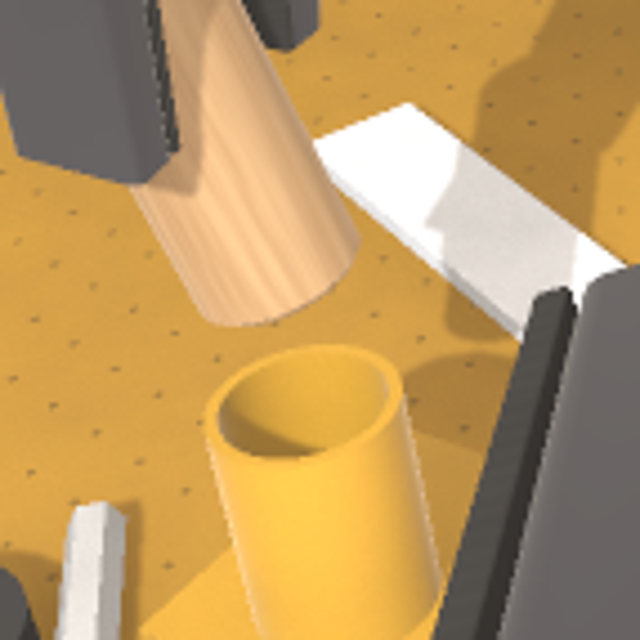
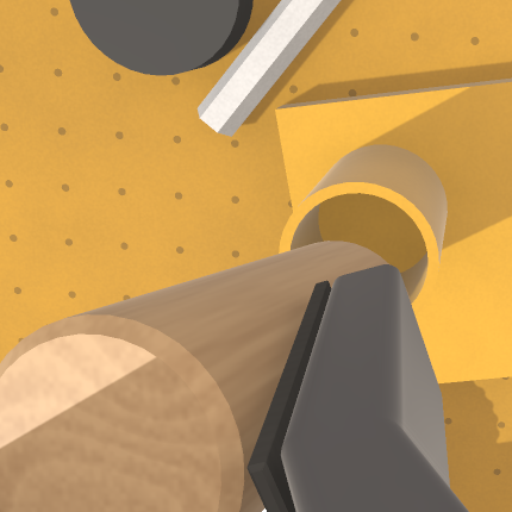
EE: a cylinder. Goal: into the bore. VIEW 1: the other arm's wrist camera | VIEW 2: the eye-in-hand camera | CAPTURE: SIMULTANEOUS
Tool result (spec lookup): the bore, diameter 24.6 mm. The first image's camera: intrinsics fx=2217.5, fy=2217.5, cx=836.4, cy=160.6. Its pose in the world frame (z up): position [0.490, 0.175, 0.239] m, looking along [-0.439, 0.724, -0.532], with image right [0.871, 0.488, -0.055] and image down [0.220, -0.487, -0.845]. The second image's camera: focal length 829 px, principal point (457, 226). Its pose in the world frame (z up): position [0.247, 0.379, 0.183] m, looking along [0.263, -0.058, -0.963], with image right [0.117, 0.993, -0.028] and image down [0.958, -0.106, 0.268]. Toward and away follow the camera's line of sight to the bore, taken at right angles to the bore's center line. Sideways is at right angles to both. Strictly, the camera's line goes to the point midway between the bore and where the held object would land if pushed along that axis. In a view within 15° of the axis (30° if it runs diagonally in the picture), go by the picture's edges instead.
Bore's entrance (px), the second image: (358, 260)
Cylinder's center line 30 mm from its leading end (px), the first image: (187, 100)
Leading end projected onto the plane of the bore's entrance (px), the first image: (312, 407)
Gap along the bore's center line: 22.9 mm

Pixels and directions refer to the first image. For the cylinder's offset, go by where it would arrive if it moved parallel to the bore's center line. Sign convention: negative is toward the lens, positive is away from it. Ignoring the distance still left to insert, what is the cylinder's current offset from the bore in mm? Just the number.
-1.3

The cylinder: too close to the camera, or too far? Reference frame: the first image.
Too close
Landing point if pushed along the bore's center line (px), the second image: (360, 269)
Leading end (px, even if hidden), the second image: (338, 318)
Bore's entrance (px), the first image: (303, 404)
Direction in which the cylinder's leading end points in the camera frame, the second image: [0.18, -0.08, 0.98]

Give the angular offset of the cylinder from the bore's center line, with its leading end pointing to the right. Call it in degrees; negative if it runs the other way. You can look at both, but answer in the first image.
13

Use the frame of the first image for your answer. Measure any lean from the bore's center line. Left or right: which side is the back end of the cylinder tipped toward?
Left
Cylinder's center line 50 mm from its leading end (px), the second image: (167, 422)
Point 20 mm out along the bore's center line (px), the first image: (277, 291)

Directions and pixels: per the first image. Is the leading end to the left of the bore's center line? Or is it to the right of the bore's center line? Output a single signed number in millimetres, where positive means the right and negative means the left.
1.2

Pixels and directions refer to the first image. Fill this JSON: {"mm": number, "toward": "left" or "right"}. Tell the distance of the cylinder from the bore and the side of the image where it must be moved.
{"mm": 1.2, "toward": "left"}
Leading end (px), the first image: (282, 277)
